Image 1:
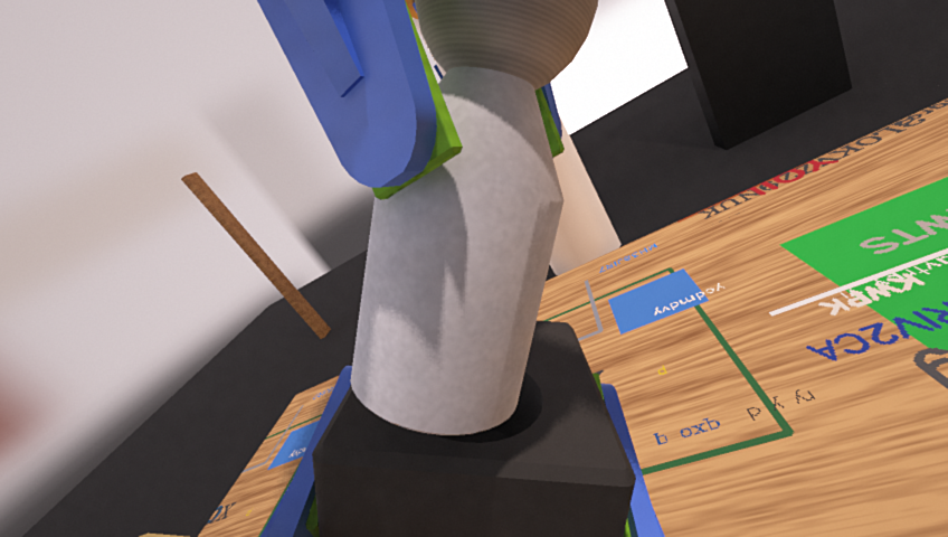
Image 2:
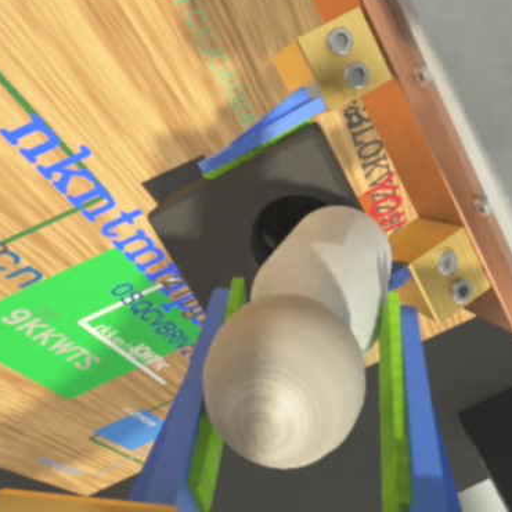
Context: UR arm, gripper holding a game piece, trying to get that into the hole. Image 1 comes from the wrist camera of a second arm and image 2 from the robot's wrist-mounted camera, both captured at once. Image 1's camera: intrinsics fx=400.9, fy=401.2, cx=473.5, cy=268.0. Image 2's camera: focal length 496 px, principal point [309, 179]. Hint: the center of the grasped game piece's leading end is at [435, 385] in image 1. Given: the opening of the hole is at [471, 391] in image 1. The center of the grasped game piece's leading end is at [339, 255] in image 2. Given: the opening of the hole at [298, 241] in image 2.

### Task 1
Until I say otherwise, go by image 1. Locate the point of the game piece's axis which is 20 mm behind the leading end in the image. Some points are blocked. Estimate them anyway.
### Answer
[464, 226]
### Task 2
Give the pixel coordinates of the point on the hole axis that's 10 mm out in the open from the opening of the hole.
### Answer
[475, 329]
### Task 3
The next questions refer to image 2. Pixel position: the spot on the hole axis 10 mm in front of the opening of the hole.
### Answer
[294, 260]
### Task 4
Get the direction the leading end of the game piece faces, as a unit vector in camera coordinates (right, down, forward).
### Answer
[0.20, -0.17, 0.97]
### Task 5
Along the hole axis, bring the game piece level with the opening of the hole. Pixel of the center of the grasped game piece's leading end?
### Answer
[339, 245]
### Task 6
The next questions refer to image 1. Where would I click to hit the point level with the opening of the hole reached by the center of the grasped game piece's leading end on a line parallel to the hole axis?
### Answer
[434, 423]
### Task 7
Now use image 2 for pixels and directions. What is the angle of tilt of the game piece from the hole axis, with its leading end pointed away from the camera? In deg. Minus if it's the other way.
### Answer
3
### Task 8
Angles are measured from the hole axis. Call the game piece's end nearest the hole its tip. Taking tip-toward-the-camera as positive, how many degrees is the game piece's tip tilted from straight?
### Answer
-3 degrees
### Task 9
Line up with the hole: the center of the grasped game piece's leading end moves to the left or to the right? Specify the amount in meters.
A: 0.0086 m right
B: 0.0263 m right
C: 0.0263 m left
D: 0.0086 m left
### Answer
D
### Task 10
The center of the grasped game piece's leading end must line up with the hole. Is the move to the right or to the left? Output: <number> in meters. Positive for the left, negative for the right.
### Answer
0.0086
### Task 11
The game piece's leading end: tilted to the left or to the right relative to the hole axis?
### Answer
Right
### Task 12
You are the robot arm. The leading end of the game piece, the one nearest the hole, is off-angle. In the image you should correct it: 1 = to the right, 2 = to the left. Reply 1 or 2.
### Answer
2
